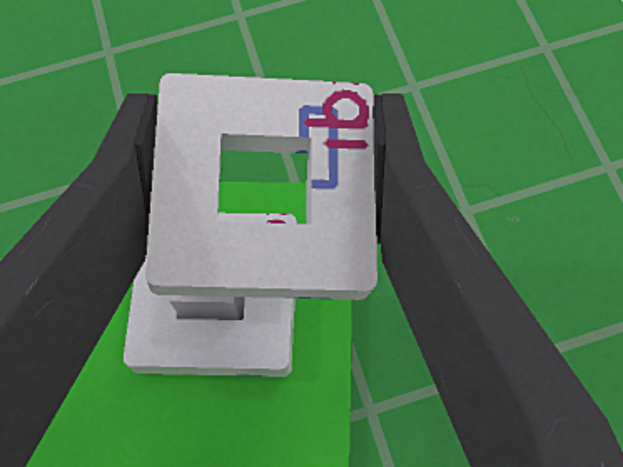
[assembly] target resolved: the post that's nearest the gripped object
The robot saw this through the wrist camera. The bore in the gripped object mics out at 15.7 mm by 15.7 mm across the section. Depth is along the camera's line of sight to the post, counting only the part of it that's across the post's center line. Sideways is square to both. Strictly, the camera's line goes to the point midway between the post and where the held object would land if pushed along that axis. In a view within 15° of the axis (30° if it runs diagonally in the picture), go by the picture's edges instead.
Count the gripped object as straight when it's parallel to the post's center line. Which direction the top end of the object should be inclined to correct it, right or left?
It should be inclined to the left.
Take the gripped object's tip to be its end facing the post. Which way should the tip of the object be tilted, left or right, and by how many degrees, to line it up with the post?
Right, 6 degrees
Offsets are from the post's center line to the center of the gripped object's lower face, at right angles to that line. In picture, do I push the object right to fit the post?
No
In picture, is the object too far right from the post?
Yes
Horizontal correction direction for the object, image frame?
left
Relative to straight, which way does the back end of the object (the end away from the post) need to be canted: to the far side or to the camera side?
Far side
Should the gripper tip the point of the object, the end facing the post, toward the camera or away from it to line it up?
Toward the camera
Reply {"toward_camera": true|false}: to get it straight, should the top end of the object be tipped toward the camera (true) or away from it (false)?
{"toward_camera": false}
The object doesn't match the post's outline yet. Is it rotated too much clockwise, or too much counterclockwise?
It's rotated too much counterclockwise.
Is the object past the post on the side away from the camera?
No
